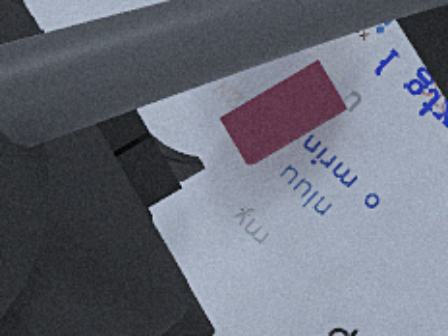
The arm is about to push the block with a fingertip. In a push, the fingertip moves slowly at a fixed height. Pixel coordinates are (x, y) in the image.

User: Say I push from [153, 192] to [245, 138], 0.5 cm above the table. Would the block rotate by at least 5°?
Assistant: No.
